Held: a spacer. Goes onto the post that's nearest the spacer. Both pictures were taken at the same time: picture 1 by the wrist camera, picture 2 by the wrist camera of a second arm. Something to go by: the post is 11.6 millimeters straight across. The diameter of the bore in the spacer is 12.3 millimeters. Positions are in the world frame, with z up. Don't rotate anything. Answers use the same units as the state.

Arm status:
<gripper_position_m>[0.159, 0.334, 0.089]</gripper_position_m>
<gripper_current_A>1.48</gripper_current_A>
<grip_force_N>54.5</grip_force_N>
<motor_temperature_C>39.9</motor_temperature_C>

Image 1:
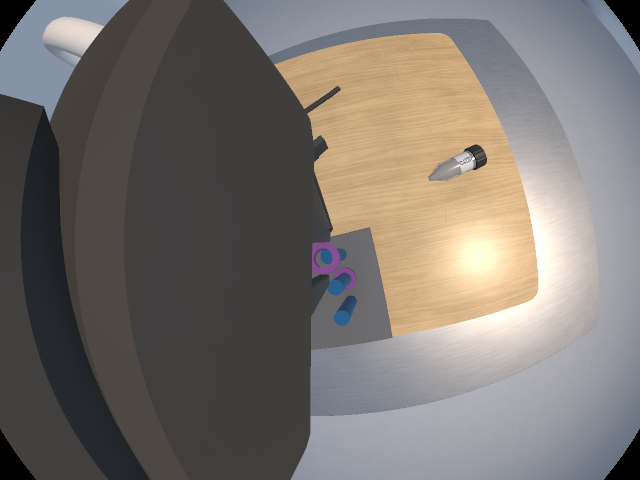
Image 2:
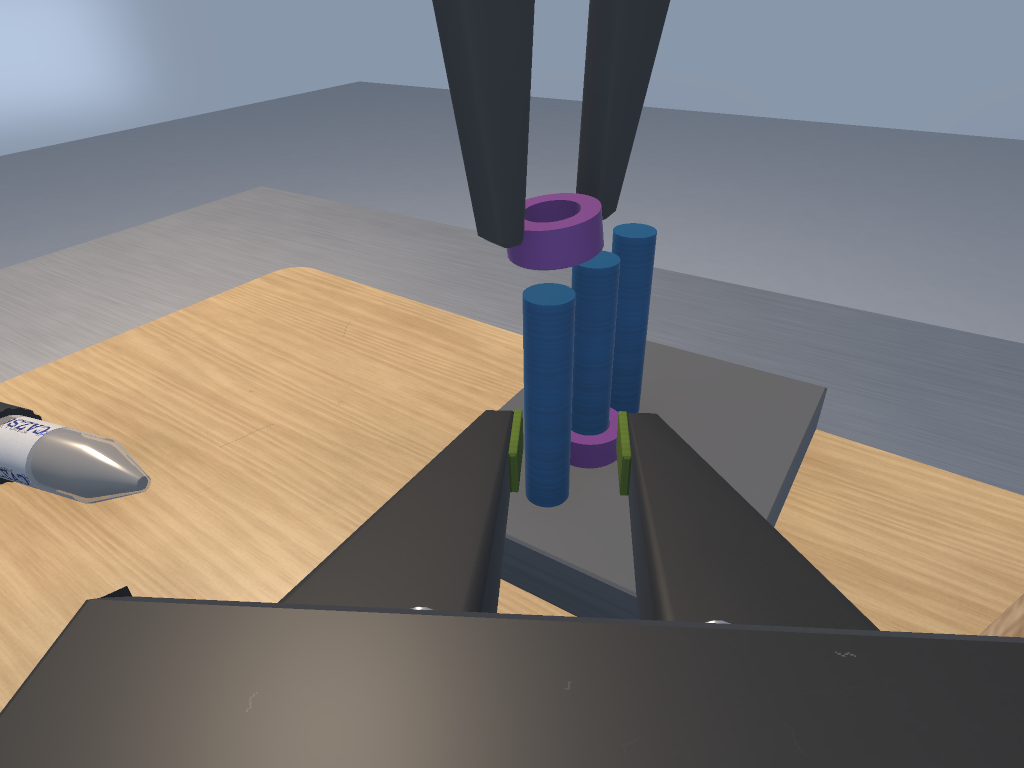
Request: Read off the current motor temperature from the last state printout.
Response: 39.9 C
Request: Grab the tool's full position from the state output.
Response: [0.159, 0.334, 0.089]
